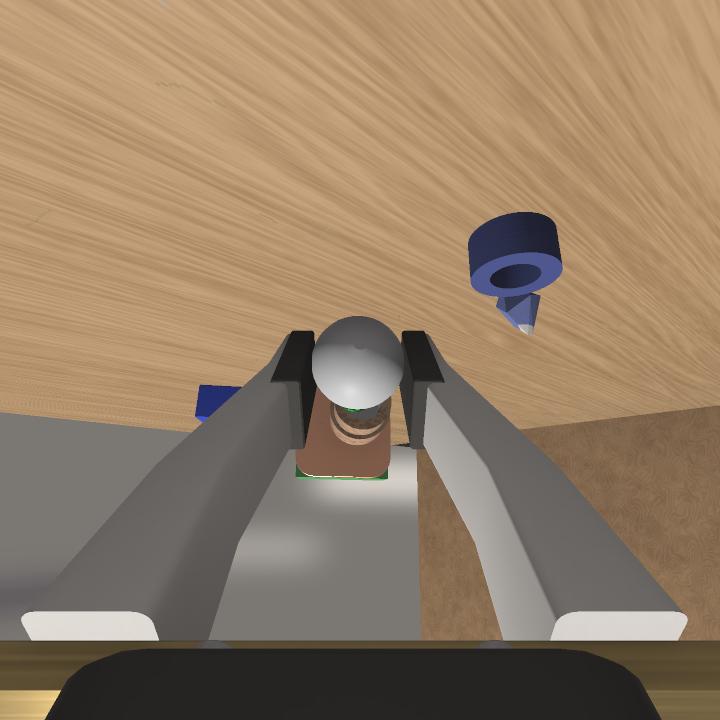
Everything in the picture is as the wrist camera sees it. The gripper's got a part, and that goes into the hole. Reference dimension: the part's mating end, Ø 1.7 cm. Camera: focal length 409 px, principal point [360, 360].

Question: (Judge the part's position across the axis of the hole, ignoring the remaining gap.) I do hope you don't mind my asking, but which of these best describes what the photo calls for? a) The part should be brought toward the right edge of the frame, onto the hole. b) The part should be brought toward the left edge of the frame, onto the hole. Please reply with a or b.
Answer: a
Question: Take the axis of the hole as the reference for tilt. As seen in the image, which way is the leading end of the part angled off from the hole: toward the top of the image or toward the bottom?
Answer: bottom
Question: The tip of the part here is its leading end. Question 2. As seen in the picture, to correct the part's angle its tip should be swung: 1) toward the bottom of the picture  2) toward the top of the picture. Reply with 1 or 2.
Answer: 2
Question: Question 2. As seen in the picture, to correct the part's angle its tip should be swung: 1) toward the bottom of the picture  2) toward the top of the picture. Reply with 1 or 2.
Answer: 2
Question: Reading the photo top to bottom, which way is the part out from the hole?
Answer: Toward the top
